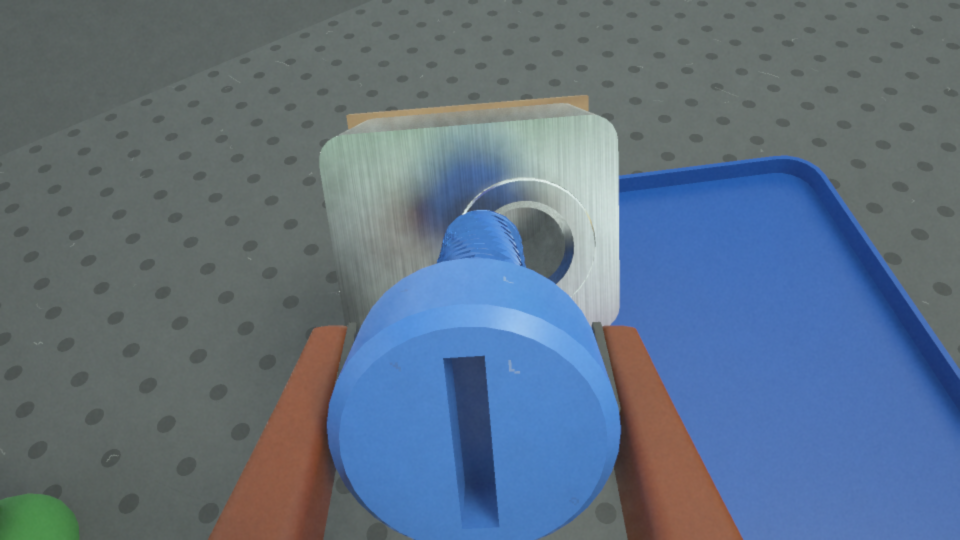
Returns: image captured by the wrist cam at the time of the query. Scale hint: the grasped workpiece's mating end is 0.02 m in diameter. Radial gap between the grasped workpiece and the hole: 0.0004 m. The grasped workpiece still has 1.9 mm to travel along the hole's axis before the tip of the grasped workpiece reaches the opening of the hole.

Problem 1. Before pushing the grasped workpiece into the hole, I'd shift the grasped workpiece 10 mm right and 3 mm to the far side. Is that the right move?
Not yet. Swing the grasped workpiece's back end 2° right and 2° to the near side, pivoting on its tip. Then make that move, and slide it straight in.
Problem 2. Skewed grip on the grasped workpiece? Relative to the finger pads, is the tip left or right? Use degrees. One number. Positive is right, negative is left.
+2
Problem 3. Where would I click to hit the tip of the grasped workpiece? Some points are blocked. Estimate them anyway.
(481, 247)
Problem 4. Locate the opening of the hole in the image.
(524, 249)
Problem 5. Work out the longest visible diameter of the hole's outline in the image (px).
83
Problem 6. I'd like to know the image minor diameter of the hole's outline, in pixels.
79
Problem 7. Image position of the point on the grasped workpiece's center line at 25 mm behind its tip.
(480, 285)
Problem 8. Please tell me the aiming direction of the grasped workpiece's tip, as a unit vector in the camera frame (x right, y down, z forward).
[0.02, -0.35, 0.94]
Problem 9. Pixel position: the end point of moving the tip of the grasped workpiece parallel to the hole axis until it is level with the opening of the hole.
(481, 244)
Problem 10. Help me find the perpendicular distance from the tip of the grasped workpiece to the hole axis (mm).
11
